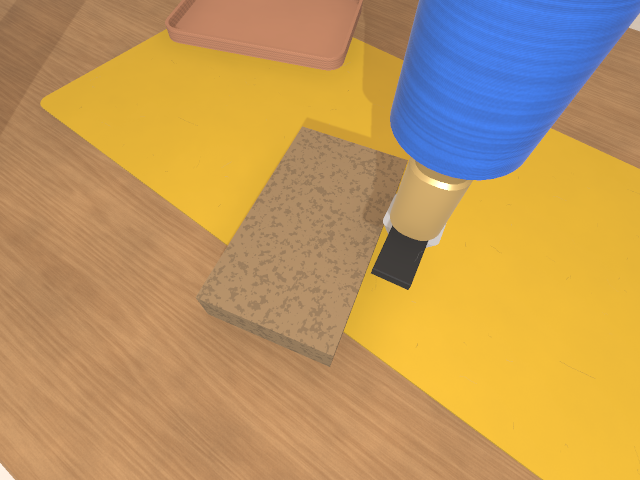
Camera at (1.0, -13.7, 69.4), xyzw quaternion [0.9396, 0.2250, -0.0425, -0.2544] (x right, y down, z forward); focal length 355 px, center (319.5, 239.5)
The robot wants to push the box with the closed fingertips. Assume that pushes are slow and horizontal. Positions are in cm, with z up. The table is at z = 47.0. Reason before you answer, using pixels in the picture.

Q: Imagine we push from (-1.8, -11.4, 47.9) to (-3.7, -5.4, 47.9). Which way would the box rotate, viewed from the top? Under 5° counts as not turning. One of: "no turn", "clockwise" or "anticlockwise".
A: Center of mass: (314, 232)
Path: (280, 376) to (301, 276)
Looking along the push, its line passes 0.3 cm left of the center of mass.
That leaves almost no lever to turn it.
Answer: no turn
